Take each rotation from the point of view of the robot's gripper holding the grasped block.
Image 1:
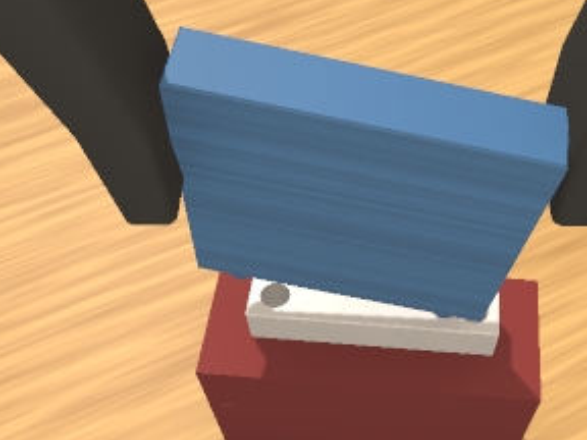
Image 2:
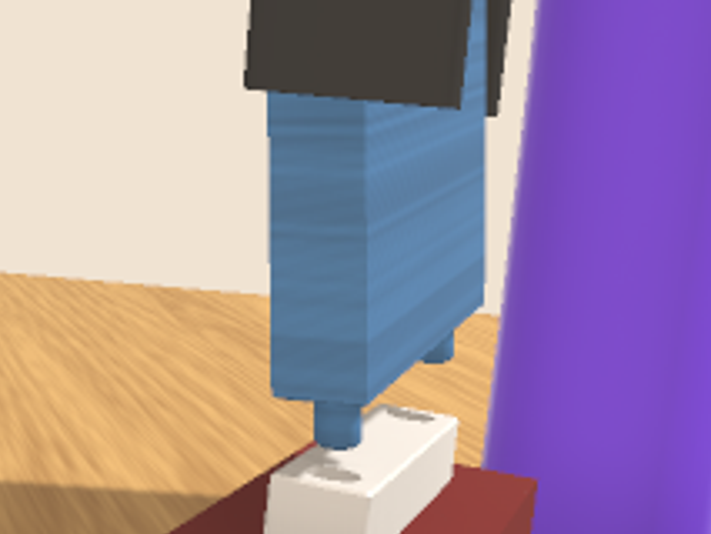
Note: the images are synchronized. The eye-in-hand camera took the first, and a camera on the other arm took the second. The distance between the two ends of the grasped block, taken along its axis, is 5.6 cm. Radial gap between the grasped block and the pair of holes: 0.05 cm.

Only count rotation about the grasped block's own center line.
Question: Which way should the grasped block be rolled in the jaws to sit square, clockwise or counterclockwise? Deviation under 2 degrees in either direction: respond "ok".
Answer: counterclockwise
